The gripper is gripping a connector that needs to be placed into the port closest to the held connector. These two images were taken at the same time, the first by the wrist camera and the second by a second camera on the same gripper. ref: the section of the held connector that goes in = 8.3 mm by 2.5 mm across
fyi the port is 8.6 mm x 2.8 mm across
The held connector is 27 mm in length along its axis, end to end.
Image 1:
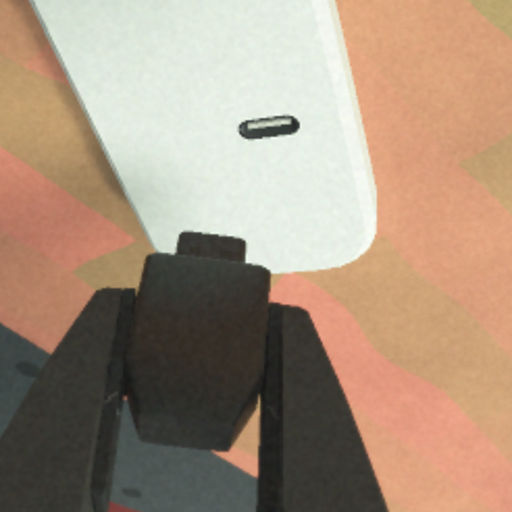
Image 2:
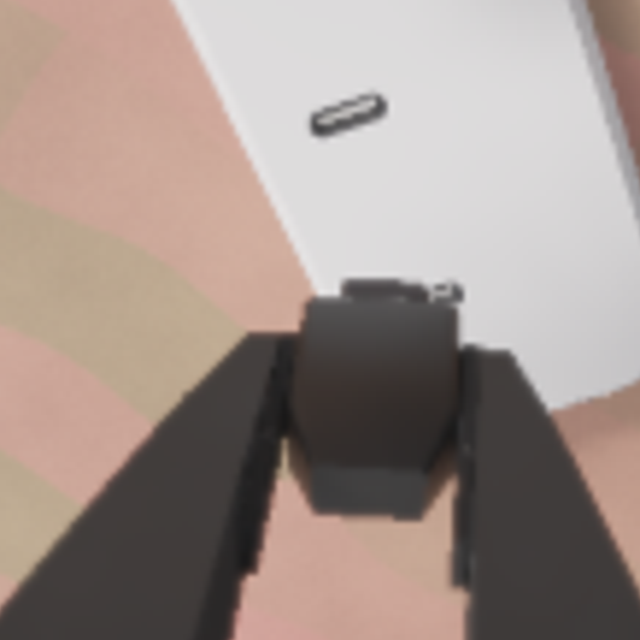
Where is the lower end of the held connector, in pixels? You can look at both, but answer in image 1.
(212, 240)
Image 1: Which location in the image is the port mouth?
(268, 127)
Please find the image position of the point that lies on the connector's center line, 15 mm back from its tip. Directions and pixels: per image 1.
(198, 335)
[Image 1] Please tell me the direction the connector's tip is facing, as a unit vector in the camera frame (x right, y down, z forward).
[0.04, -0.82, 0.57]
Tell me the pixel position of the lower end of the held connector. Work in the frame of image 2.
(384, 288)
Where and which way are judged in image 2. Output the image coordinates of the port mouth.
(347, 115)
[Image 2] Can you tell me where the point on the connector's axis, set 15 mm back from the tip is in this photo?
(376, 391)
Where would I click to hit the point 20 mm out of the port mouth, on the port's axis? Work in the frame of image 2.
(347, 209)
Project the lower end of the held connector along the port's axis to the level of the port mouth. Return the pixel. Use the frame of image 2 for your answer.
(378, 142)
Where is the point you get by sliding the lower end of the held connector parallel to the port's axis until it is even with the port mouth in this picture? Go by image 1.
(247, 106)
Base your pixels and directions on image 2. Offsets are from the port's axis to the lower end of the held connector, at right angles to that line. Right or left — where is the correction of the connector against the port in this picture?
Left
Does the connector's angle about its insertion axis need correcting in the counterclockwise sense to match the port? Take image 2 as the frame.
Yes.
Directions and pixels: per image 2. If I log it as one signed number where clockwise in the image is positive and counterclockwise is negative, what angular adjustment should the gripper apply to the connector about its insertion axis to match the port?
-22.4°
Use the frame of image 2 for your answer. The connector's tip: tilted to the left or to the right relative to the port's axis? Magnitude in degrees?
3.9 deg right
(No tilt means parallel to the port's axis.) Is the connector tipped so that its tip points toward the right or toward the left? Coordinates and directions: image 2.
Its tip points toward the right.
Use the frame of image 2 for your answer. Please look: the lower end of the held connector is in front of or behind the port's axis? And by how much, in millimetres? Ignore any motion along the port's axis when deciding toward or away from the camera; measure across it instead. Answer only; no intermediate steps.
3.4 mm behind
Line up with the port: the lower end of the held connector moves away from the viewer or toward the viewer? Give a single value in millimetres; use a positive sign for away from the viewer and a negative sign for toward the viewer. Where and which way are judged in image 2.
-3.4
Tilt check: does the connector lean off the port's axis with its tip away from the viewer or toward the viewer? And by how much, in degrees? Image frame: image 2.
1.6 deg toward
